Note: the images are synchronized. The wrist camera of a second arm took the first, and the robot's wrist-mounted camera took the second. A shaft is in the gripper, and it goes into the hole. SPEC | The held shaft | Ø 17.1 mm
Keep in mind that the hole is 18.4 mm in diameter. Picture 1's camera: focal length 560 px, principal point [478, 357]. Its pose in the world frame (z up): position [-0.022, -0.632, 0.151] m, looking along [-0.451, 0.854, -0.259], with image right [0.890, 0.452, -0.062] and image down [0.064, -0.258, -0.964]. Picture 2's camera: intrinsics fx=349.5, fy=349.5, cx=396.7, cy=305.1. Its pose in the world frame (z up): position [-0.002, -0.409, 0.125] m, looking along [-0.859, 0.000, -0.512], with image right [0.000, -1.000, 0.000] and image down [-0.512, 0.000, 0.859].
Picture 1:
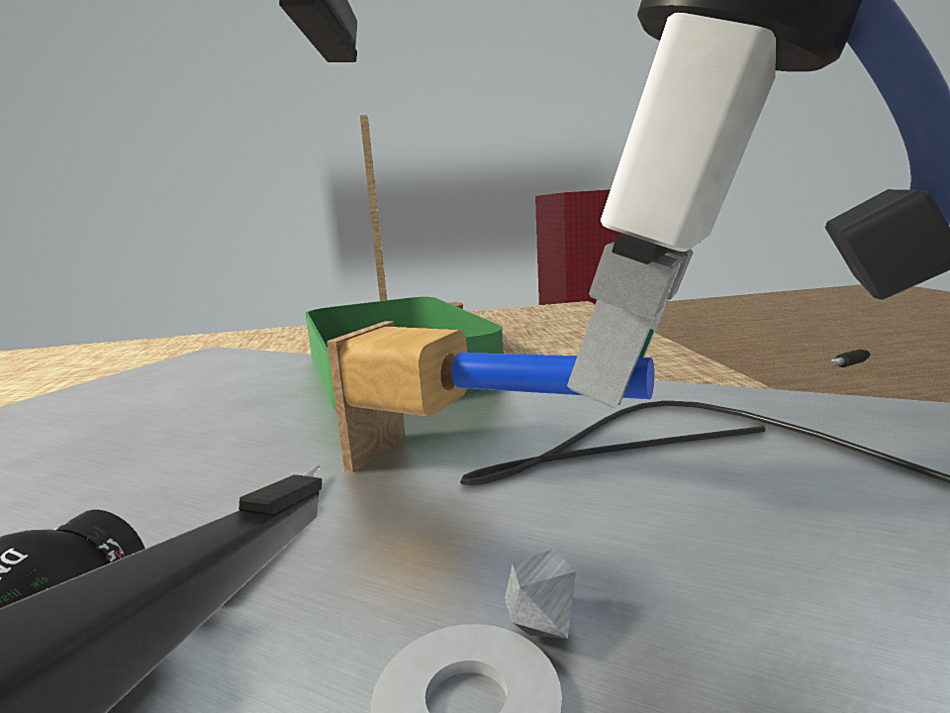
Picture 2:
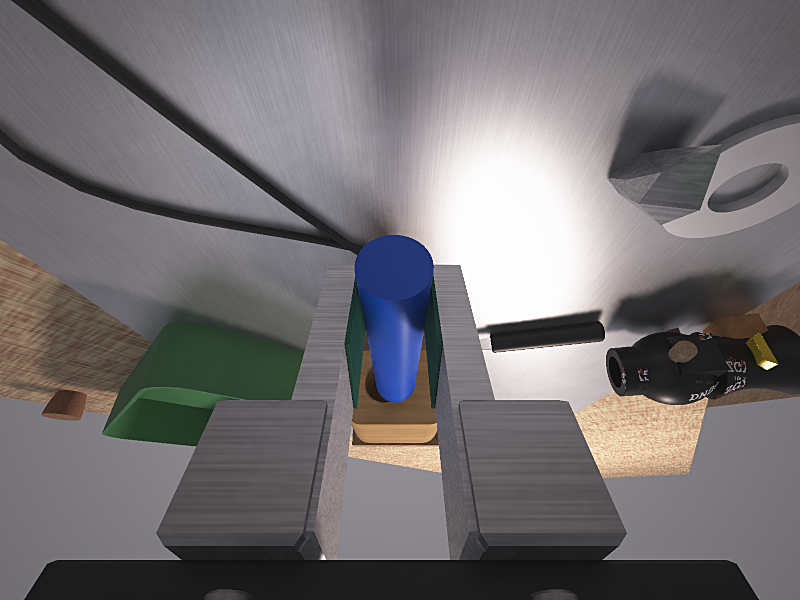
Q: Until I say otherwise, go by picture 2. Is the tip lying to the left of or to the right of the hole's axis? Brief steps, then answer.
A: Tip at [395, 382], hole at [384, 382]
Gap along the axis ≈ 8.6 mm
Pushed straight in, it lands at [395, 388]
Its miss has a component of 10.6 px right
Scale that way ≈ 2.17 px/mm
Offset = 10.6 / 2.17 = 4.9 mm
Answer: right
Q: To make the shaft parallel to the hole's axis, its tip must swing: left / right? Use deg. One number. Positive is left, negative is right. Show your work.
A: Tip at [395, 382]
50 mm back along its center line: [395, 337]
If it were straight, that would be at [395, 331]
The difference has a component of 0.4 px left
At about 3.19 px/mm, that's 0.4 / 3.19 = 0.1 mm
Its tail end leans asin(0.1 / 50) = 0° that way
Answer: 0
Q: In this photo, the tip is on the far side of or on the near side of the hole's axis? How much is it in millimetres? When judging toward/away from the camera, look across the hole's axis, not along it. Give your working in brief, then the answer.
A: Picture 2: tip at [395, 382], hole at [384, 382]
Picture 1: tip at [460, 370], hole at [451, 372]
Let g be the gap along the axis, d the offset away from picture 2's camera, and s the offset to the right in picture 2
s ≈ 4.9 mm
In picture 2 it looks -0.7 mm out along the axis: 0.32 g + 0.95 d - 0.04 s = -0.7
In picture 1 it looks 4.6 mm out along the axis: 0.87 g + 0.19 d - 0.45 s = 4.6
Solving: g = 8.6 mm, d = -3.4 mm
Answer: near side, 3.4 mm
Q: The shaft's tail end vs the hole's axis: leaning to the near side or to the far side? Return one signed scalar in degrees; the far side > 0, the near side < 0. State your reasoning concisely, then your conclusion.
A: Tip at [395, 382]
50 mm back along its center line: [395, 337]
If it were straight, that would be at [395, 331]
The difference has a component of 5.6 px to the near side
At about 2.88 px/mm, that's 5.6 / 2.88 = 1.9 mm
Its tail end leans asin(1.9 / 50) = 2° that way, so its tip points to the far side
Answer: -2
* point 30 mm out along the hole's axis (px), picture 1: [506, 377]
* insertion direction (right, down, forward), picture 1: [-0.89, -0.06, 0.45]
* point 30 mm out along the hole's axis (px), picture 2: [382, 357]
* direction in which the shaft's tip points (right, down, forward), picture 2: [0.00, 0.48, 0.88]
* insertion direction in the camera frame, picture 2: [0.00, 0.51, 0.86]
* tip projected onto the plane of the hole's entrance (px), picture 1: [445, 369]
